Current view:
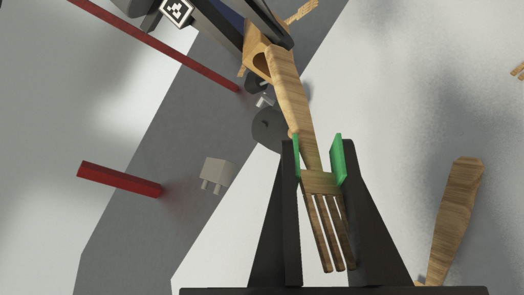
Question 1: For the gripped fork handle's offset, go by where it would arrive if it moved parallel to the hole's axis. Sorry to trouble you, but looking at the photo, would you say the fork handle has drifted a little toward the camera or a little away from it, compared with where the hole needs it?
toward
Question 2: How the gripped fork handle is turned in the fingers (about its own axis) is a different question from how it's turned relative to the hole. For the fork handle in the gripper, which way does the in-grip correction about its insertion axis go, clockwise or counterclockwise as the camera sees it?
counterclockwise
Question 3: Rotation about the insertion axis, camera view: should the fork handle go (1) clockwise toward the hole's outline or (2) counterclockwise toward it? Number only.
1
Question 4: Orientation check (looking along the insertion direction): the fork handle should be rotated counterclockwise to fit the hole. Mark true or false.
False
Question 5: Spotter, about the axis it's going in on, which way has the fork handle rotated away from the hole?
Counterclockwise
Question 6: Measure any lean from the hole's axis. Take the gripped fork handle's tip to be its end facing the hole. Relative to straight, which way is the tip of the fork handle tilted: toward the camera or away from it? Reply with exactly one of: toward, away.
toward
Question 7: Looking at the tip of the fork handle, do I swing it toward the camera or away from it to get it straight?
Away
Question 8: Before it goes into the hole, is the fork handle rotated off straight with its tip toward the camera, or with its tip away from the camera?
It's rotated with its tip toward the camera.
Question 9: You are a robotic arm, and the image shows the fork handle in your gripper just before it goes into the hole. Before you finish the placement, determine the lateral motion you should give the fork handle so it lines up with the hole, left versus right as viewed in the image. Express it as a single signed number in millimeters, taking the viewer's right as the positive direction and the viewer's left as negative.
-5 mm
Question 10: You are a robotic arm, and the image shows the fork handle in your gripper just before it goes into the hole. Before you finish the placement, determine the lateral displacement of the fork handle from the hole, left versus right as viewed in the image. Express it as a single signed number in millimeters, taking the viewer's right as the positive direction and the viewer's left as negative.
+5 mm
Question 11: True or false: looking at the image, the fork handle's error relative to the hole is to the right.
True
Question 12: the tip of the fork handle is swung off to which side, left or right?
left
